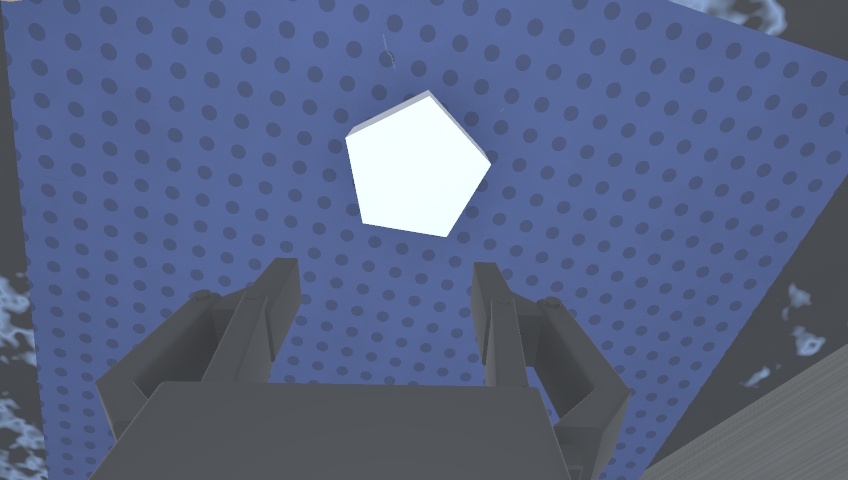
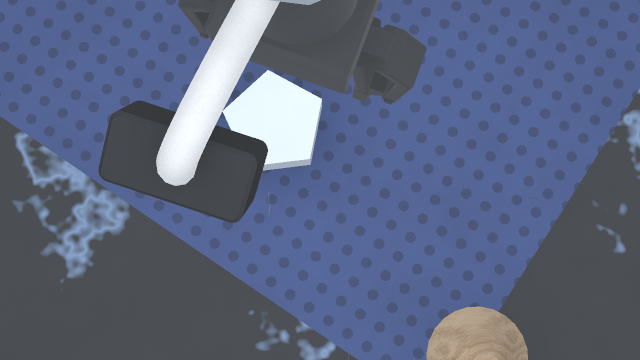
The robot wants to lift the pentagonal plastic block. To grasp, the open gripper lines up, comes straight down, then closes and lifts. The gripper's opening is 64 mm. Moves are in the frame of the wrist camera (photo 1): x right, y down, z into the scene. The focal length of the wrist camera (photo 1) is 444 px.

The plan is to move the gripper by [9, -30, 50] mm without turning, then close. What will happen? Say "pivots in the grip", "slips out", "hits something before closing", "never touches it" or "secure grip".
secure grip

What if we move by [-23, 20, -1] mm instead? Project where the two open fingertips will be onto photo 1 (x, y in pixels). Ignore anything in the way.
[237, 336] and [411, 339]

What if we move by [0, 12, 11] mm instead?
[307, 307] and [468, 310]
